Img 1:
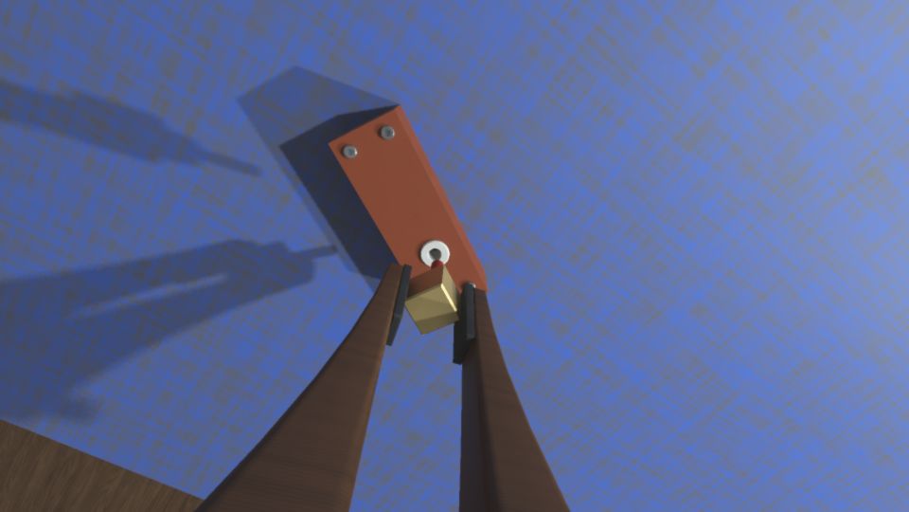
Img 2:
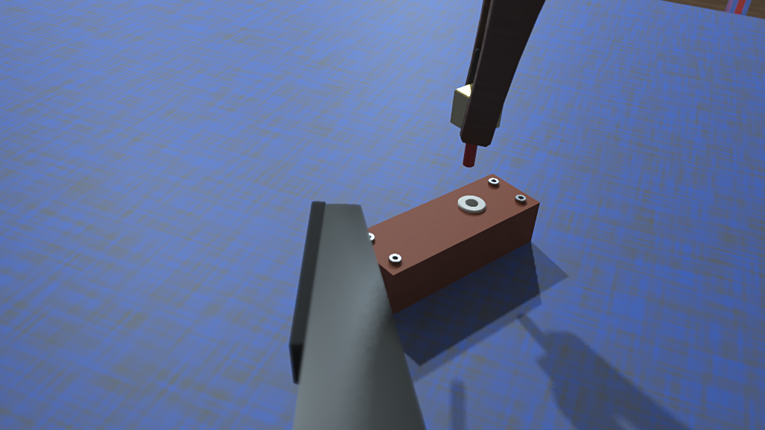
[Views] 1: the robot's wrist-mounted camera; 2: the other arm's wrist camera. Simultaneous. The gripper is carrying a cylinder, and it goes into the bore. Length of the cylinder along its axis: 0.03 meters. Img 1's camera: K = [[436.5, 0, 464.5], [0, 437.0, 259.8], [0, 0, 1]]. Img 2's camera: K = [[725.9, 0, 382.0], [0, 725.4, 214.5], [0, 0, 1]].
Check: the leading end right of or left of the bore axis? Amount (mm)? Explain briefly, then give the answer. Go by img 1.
Leading end at (437, 265), bore at (434, 254)
Gap along the axis ≈ 16.6 mm
Pushed straight in, it lands at (438, 246)
Its miss has a component of 3.4 px right
Scale that way ≈ 2.67 px/mm
Offset = 3.4 / 2.67 = 1.3 mm
Final answer: right, 1.3 mm

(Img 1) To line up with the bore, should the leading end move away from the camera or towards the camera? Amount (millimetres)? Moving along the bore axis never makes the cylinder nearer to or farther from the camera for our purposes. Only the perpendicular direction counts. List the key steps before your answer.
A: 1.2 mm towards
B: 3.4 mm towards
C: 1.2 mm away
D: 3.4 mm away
Img 1: leading end at (437, 265), bore at (434, 254)
Img 2: leading end at (468, 164), bore at (471, 202)
Let g be the gap along the axis, d the offset away from img 1's camera, and s the offset to the right in img 1
s ≈ 1.3 mm
In img 1 it looks 3.5 mm out along the axis: 0.4 g + 0.92 d - 0.01 s = 3.5
In img 2 it looks 13.8 mm out along the axis: 0.83 g + 0.19 d + 0.52 s = 13.8
Solving: g = 16.6 mm, d = -3.4 mm
Final answer: D

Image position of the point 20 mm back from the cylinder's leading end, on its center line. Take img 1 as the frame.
(434, 293)

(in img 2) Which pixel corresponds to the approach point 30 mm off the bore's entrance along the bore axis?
(483, 134)

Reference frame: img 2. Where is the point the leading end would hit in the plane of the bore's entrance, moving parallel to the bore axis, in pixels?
(462, 201)

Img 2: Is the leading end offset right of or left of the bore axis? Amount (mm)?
left, 3.6 mm

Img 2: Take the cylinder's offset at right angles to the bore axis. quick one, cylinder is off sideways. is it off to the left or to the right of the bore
to the left
